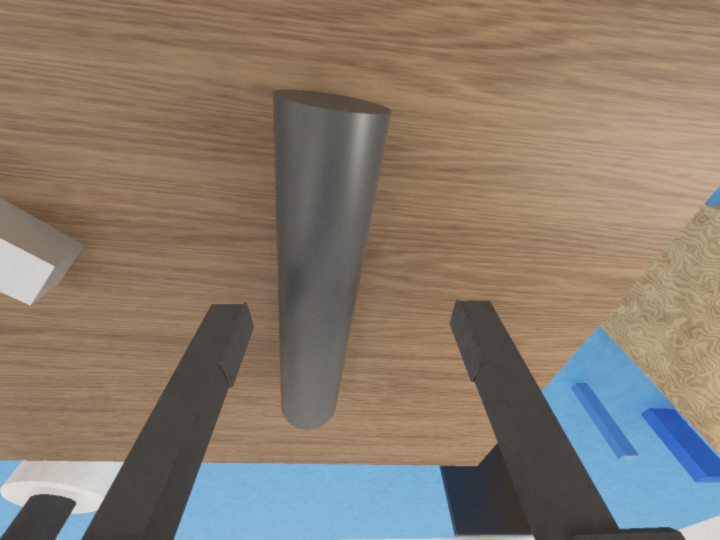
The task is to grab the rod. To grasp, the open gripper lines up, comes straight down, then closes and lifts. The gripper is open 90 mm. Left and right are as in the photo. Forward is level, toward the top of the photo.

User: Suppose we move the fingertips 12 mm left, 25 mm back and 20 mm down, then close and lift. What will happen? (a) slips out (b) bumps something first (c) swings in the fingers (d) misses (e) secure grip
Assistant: e

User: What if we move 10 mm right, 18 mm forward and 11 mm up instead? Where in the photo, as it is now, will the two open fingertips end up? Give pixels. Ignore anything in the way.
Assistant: [259, 301] and [496, 298]

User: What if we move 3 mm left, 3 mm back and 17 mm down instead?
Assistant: [255, 294] and [436, 292]

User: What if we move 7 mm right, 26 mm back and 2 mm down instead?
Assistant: [277, 347] and [454, 344]

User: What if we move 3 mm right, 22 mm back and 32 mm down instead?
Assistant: [279, 302] and [434, 300]

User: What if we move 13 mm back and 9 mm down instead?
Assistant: [262, 319] and [442, 317]

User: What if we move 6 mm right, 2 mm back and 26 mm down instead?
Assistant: [276, 280] and [448, 279]

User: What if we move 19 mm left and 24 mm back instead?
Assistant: [222, 349] and [405, 346]

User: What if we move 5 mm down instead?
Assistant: [254, 306] and [449, 303]
